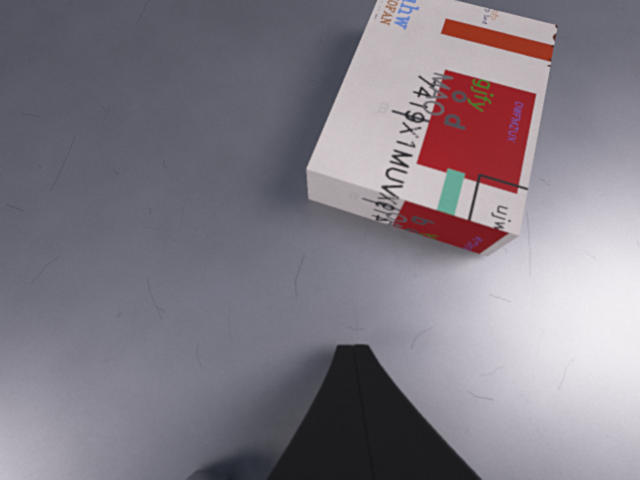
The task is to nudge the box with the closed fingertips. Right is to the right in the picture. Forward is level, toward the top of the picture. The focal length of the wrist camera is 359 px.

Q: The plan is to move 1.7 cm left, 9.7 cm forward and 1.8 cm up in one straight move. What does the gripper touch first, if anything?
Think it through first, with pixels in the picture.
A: Path of the gripper's tip: [352, 348] to [300, 60]
Height above the table: 0.7 cm to 2.5 cm
After 5.3 cm, a finger hits the box at [337, 182].
Answer: The box
